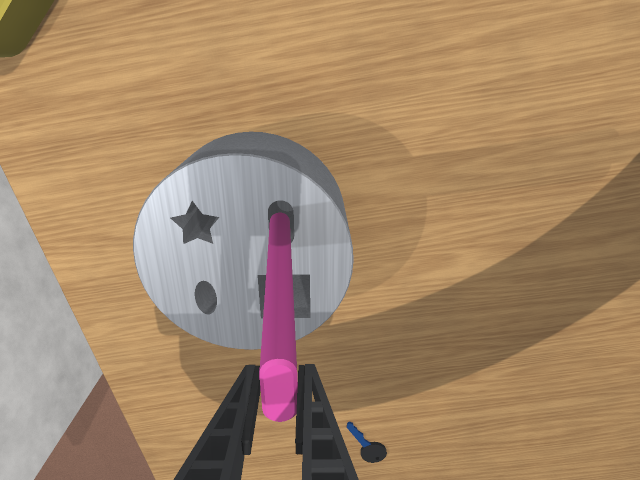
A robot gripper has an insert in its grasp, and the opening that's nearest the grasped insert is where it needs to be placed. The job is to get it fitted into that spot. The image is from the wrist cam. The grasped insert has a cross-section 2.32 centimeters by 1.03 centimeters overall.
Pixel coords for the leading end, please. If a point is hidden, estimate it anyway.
(280, 232)
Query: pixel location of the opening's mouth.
(281, 224)
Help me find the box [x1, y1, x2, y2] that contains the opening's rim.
[267, 200, 294, 246]
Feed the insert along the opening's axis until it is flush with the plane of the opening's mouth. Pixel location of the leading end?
(281, 229)
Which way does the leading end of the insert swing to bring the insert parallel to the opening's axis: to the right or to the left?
Right
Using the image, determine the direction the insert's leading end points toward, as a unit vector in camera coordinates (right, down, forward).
[-0.07, -0.42, 0.91]
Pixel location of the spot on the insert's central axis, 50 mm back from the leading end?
(280, 280)
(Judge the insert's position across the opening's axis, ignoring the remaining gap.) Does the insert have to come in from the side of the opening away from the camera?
Yes
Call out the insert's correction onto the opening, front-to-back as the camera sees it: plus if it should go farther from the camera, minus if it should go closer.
-3 mm
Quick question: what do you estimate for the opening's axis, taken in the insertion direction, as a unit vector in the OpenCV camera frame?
[0.00, -0.42, 0.91]
